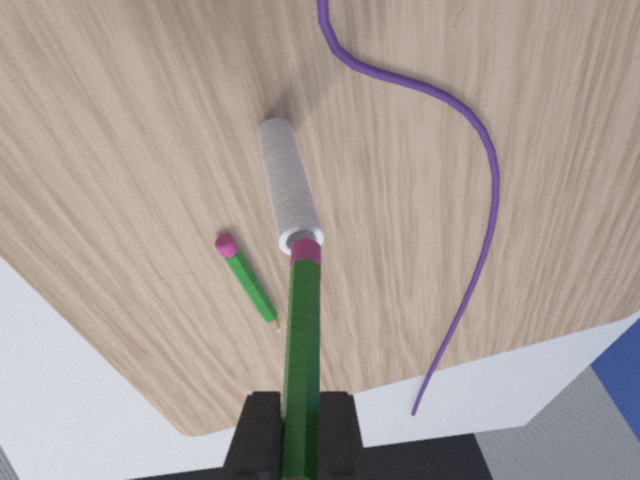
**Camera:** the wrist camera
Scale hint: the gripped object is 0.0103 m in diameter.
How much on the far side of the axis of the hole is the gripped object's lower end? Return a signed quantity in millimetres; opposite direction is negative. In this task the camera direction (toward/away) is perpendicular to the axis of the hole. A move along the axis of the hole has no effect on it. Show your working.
Leading end at [306, 246], hole at [301, 241]
Gap along the axis ≈ 5.9 mm
Pushed straight in, it lands at [303, 234]
Its miss has a component of 6.8 px towards the camera
Scale that way ≈ 1.94 px/mm
Offset = 6.8 / 1.94 = 3.5 mm
=> -3.5
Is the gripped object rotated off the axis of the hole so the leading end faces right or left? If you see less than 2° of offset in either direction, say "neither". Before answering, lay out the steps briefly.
Leading end at [306, 246]
50 mm back along its center line: [301, 383]
If it were straight, that would be at [339, 378]
The difference has a component of 38.1 px left
At about 3.67 px/mm, that's 38.1 / 3.67 = 10.4 mm
Its back end leans asin(10.4 / 50) = 12° that way, so its leading end points right
=> right
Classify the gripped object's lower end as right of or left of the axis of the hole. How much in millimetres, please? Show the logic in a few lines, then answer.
Leading end at [306, 246], hole at [301, 241]
Gap along the axis ≈ 5.9 mm
Pushed straight in, it lands at [303, 234]
Its miss has a component of 3.1 px right
Scale that way ≈ 2.84 px/mm
Offset = 3.1 / 2.84 = 1.1 mm
=> right, 1.1 mm
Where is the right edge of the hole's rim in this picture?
[316, 237]
